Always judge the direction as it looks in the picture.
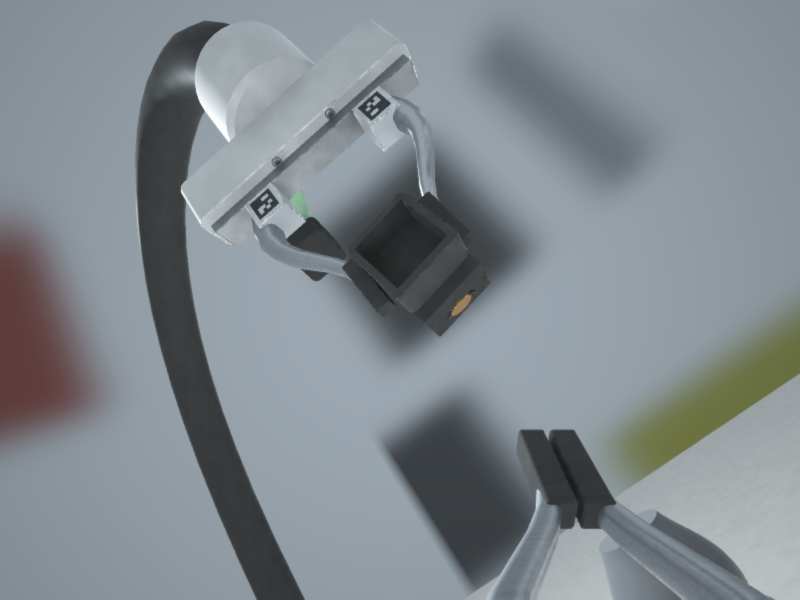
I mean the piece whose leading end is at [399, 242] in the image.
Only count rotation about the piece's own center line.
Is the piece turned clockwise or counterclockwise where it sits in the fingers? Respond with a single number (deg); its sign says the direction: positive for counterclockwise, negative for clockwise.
7
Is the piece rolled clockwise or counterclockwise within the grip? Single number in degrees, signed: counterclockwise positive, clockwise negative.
7
